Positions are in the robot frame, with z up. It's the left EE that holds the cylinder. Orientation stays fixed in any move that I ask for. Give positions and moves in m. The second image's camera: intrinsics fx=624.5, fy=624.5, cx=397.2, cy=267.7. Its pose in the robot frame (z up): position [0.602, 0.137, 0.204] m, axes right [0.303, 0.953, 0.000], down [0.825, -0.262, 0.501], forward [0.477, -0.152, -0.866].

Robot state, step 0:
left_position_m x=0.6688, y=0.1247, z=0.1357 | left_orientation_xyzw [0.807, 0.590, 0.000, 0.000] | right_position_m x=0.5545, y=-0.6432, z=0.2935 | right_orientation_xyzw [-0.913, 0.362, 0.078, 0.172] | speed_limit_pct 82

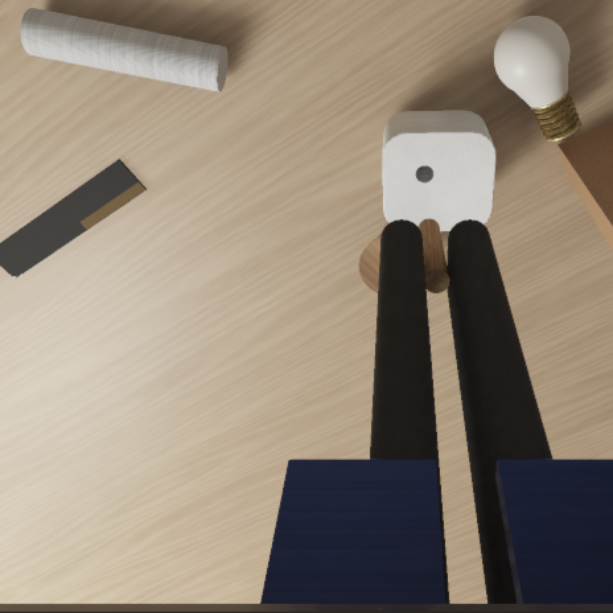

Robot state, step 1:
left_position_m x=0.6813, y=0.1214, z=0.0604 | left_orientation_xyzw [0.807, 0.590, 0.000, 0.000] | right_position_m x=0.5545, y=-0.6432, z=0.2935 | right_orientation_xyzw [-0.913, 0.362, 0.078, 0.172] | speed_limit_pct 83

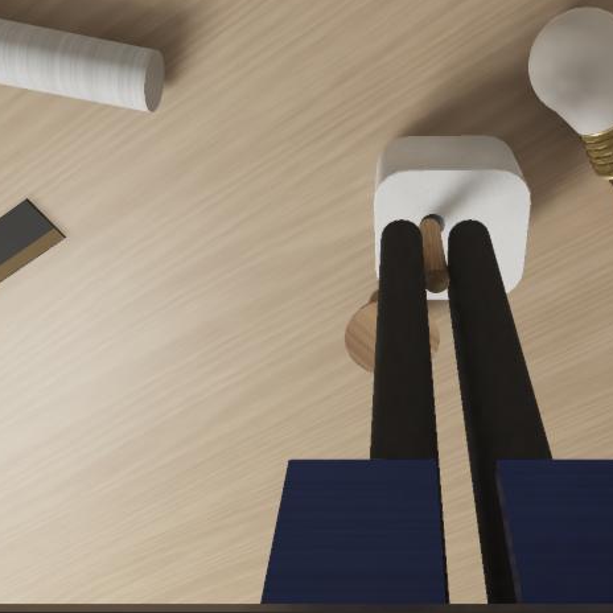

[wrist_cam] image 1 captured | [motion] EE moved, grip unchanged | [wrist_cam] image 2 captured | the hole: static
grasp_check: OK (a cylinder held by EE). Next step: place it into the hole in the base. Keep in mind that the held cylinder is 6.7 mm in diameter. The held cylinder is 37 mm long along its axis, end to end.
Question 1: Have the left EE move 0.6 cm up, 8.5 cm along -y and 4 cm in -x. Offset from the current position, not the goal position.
x=-0.0400, y=-0.0850, z=0.0060
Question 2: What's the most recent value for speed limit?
83%
